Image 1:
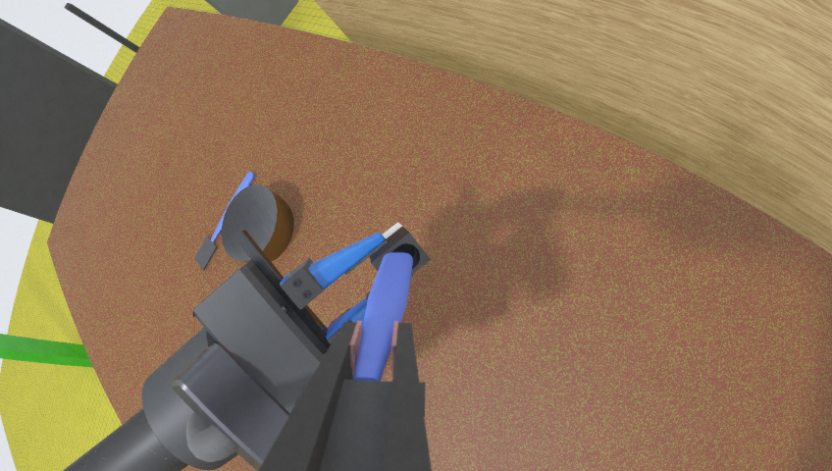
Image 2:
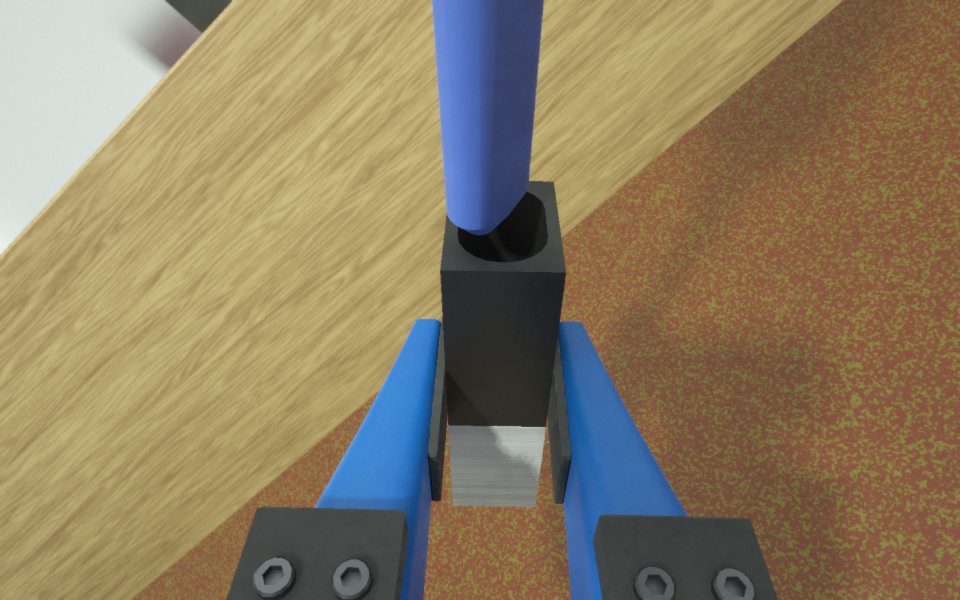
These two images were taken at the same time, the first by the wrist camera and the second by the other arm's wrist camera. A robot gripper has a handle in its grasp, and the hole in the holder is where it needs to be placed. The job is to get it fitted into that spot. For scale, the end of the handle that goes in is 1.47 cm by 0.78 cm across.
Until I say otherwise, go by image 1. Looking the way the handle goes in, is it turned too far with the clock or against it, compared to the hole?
With it

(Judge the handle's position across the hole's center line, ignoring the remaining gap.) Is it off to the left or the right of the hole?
left

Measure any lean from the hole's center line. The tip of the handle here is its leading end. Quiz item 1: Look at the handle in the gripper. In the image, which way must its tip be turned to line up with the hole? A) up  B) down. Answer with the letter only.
B

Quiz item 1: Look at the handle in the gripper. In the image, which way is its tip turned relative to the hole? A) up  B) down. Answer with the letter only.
A

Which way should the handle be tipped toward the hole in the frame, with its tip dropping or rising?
dropping

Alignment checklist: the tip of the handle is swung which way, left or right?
right

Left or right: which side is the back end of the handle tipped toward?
Left

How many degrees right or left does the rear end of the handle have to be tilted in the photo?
9.5° right.

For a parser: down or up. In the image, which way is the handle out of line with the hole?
up

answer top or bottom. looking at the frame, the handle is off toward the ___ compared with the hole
top
